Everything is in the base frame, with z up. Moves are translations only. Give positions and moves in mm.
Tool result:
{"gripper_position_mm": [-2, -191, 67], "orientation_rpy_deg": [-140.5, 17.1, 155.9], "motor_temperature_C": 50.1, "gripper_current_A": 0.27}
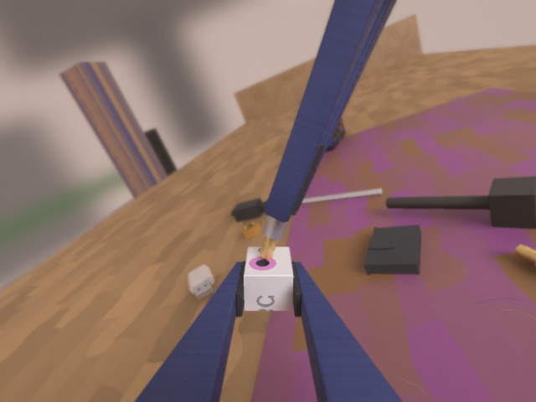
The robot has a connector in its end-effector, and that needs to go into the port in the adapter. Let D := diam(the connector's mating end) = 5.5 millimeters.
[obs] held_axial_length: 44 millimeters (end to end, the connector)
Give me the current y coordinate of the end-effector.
-191
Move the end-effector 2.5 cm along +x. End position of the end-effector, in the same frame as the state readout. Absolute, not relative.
[23, -191, 67]
